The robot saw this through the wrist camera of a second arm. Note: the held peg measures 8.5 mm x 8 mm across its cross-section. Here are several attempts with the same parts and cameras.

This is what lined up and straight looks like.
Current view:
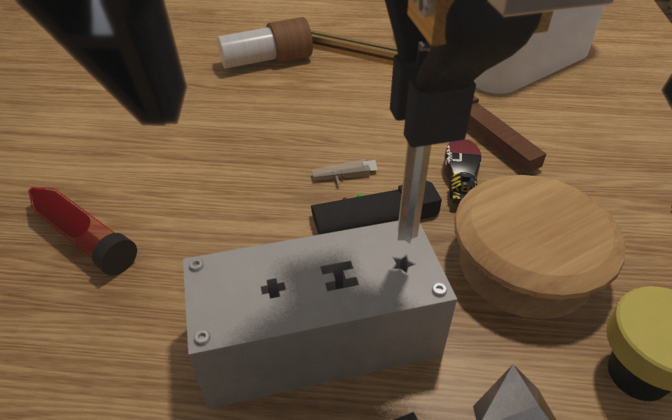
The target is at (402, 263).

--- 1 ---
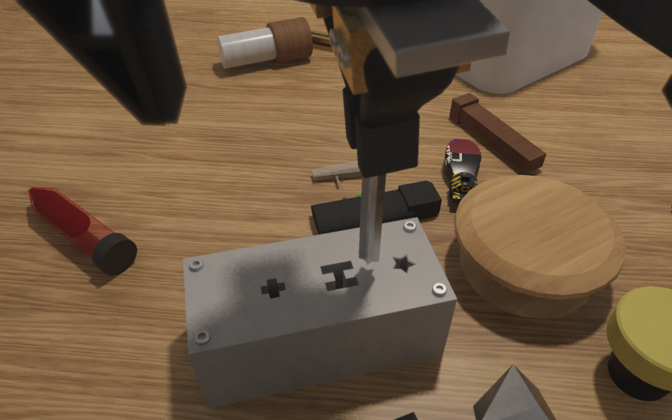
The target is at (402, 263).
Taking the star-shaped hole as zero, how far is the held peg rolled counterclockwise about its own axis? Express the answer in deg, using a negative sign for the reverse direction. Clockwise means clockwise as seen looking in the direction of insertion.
-28

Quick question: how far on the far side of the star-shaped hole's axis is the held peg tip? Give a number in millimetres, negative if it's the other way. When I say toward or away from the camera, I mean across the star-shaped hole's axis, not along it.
-5

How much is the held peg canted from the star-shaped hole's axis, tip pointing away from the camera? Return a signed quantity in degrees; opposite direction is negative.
0

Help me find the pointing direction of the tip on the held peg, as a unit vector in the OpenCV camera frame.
[0.00, 0.71, 0.70]

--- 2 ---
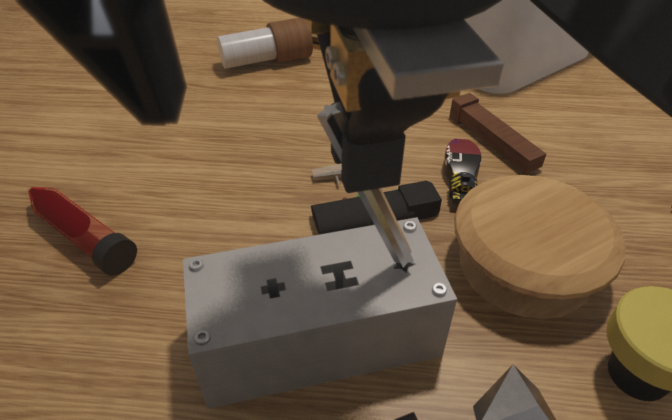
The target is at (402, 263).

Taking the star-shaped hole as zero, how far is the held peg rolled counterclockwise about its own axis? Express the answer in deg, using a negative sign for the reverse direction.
-27

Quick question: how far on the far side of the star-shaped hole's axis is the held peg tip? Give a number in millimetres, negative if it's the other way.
-1

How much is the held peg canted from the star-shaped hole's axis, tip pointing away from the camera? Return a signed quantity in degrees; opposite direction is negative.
8

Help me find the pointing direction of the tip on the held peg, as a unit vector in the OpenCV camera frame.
[0.37, 0.62, 0.69]

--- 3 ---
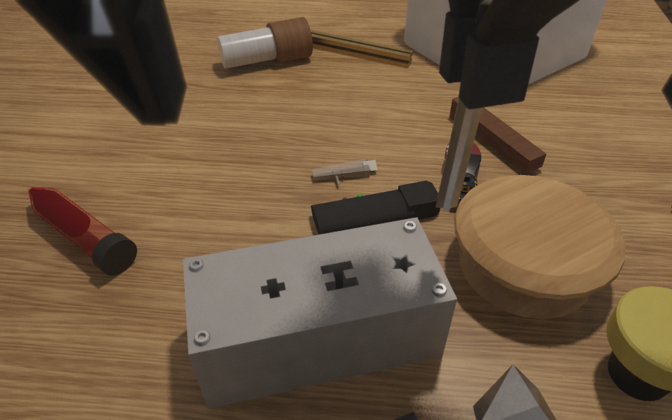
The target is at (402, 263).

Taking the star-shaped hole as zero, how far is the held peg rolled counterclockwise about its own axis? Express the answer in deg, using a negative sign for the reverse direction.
-10

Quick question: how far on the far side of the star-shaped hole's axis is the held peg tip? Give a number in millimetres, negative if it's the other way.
7

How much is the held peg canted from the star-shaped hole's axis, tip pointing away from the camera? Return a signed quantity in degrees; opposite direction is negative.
2

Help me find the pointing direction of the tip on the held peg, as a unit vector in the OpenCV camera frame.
[-0.02, 0.68, 0.73]
